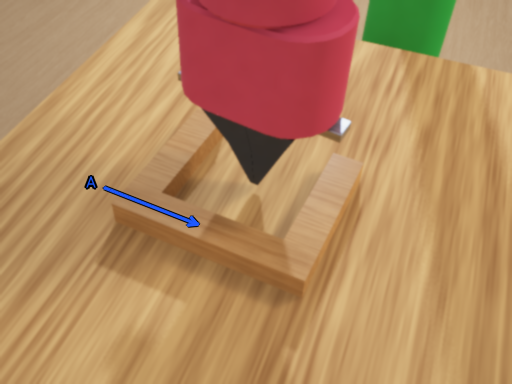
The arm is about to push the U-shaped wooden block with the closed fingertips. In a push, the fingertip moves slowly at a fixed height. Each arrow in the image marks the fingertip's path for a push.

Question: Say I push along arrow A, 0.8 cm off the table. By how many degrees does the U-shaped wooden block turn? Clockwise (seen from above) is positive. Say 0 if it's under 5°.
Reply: -14
